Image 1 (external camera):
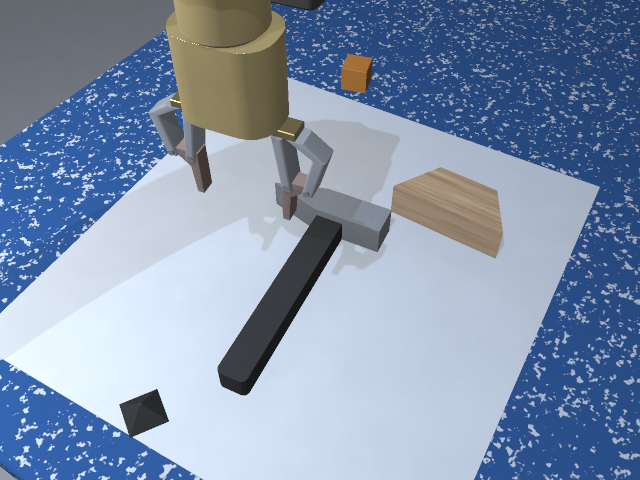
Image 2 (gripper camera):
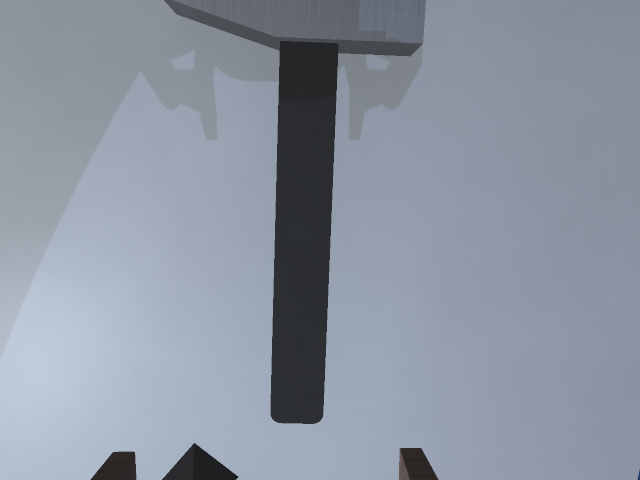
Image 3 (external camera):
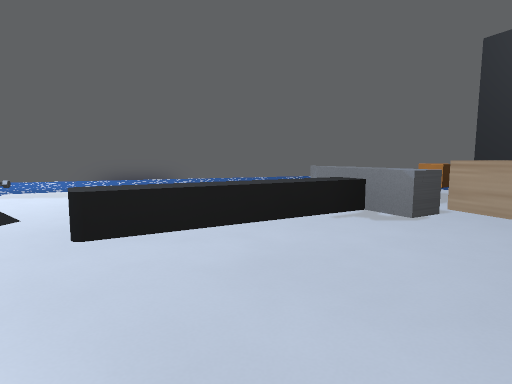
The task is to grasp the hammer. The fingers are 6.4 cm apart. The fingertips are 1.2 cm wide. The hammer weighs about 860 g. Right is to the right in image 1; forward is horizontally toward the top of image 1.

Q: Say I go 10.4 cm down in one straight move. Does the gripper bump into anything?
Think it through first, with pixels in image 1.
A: Path of the gripper's tip: [246, 199] to [257, 284]
Height above the table: 17.5 cm to 7.2 cm
Nothing is in the way.
Answer: No
